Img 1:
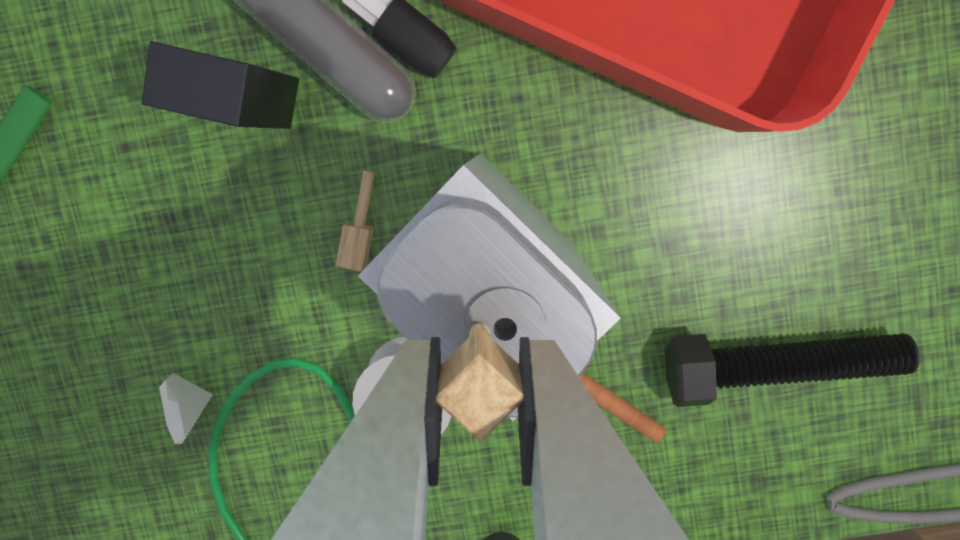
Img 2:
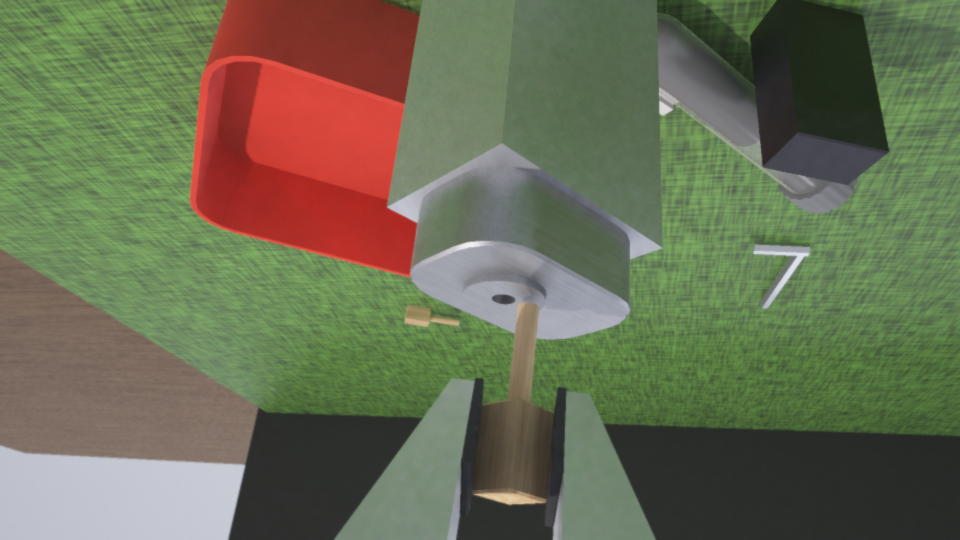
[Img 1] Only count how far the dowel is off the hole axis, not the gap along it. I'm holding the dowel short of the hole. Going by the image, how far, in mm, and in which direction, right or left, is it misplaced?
5.1 mm, left
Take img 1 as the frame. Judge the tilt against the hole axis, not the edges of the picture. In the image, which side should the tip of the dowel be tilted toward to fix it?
Right
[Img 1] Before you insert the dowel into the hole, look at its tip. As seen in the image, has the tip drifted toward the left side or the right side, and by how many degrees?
The left side, 2 degrees
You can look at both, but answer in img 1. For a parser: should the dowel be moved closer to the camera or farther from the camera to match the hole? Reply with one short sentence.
It should be moved closer to the camera.
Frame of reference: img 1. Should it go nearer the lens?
Yes
